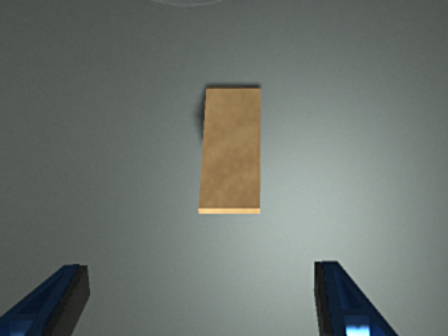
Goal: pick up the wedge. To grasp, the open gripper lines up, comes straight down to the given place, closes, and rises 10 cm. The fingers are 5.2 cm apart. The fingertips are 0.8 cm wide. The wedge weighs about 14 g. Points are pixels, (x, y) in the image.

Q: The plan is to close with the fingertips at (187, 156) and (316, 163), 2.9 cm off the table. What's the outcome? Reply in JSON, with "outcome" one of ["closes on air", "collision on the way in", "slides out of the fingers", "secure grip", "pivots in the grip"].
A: {"outcome": "secure grip"}
